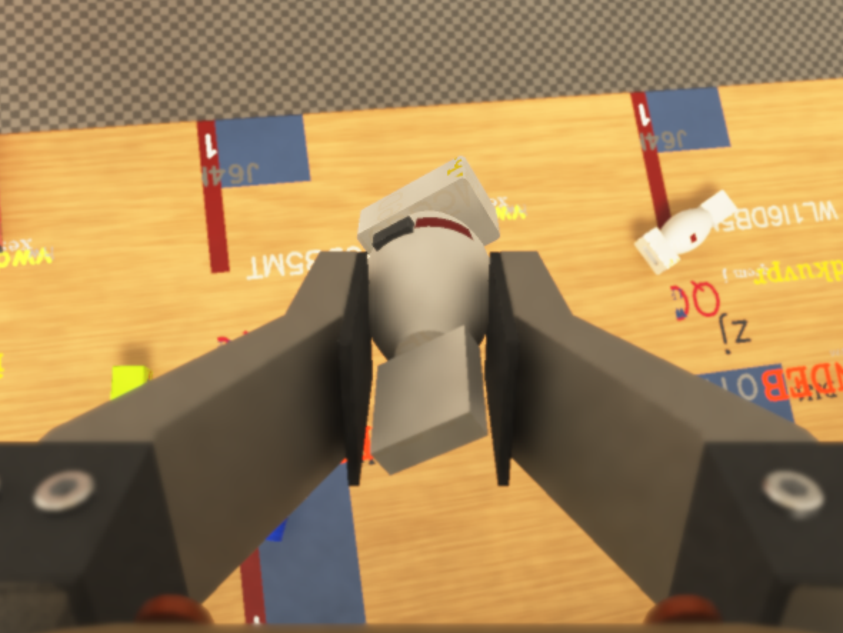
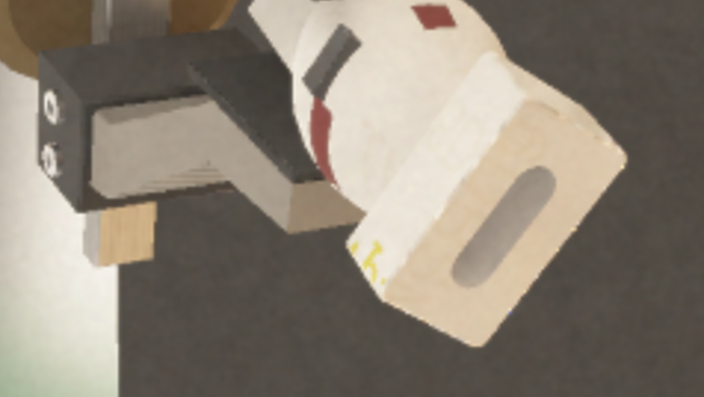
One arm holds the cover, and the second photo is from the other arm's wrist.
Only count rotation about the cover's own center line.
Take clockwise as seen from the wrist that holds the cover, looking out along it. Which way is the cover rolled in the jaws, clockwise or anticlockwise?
Anticlockwise
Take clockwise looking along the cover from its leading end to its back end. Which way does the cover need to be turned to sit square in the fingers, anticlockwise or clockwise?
Anticlockwise
